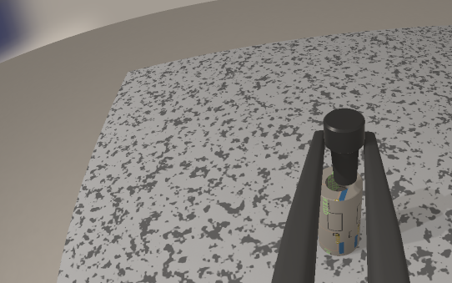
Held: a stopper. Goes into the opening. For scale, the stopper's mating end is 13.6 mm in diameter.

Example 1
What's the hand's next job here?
Shift the stopper 3.8 mm left and 5.8 mm to the far side. Then push it straight in.
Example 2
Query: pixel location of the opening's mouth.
[338, 182]
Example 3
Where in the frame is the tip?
[345, 177]
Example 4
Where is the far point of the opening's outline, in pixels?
[338, 173]
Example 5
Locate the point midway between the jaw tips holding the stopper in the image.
[344, 134]
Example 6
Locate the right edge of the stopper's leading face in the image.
[356, 177]
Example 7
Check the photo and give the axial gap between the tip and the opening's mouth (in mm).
9.3
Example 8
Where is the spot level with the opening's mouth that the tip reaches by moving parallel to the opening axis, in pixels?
[345, 189]
